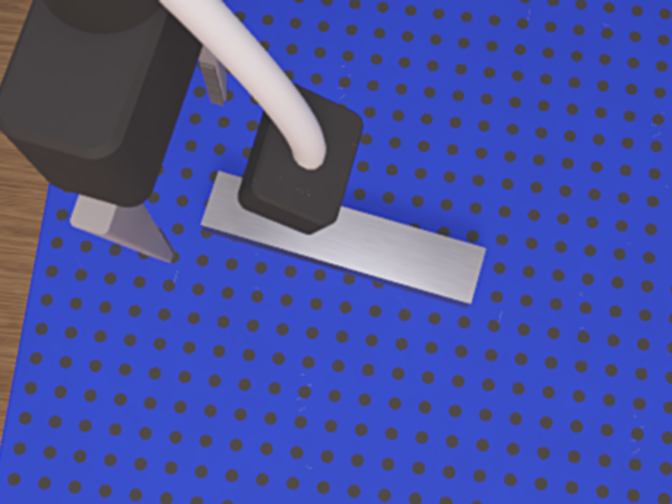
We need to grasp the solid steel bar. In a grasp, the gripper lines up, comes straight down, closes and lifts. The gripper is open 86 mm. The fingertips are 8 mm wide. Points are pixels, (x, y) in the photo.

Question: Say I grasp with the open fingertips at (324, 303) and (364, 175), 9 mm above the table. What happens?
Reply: It's held firmly, and lifts cleanly.
